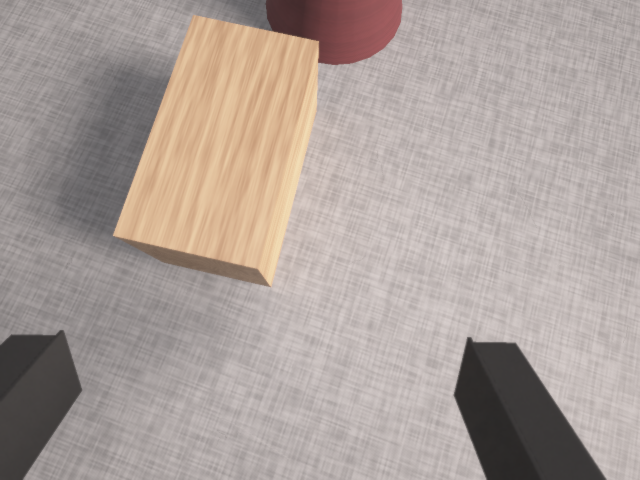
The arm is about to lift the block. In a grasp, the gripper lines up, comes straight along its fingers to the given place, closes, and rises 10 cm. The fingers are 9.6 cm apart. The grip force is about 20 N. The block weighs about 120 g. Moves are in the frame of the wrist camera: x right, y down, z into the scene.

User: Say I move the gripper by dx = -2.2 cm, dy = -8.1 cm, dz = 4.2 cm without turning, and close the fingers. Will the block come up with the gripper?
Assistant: Yes.

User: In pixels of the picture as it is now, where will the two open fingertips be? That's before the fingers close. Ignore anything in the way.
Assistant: [83, 93] and [357, 101]

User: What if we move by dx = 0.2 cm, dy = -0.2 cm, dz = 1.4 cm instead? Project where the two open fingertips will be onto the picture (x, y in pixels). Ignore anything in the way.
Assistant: [113, 339] and [450, 345]

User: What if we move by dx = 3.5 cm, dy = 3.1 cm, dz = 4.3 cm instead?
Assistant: [248, 413] and [516, 416]
